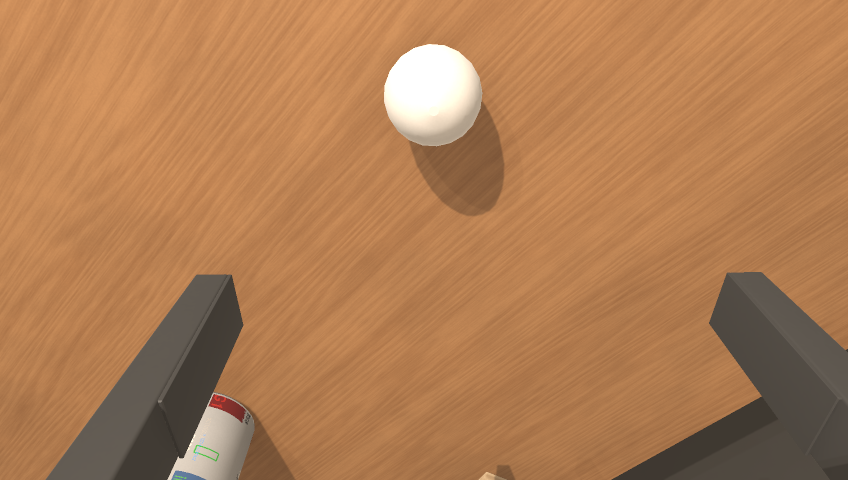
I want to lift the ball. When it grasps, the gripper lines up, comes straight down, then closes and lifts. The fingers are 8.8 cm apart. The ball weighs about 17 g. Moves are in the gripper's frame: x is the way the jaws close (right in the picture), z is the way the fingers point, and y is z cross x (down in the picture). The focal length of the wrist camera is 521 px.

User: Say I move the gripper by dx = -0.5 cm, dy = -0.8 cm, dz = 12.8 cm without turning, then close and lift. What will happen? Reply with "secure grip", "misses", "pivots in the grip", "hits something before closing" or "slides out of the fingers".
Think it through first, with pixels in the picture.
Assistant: Open fingertips: [321, 82] and [548, 81]
Their height above the table: 1.8 cm
Way in: clear.
The fingers overlap it by 2.0 cm from their tips.
Width at the pads: 3.7 cm
Once gripped, the pads press on it head-on.
Weight: about 17 g
Center of mass: [432, 96], 0.5 cm horizontally from the middle of where it's gripped
The pads can hold that.
Answer: secure grip
